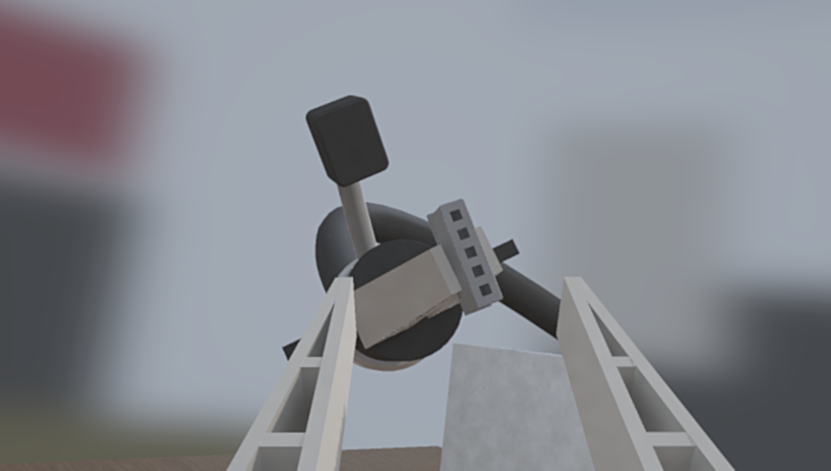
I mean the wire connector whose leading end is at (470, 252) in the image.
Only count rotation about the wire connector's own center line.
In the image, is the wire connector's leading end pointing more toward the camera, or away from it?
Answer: toward
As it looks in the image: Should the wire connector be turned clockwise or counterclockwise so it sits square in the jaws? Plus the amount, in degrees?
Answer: counterclockwise, 4.8°
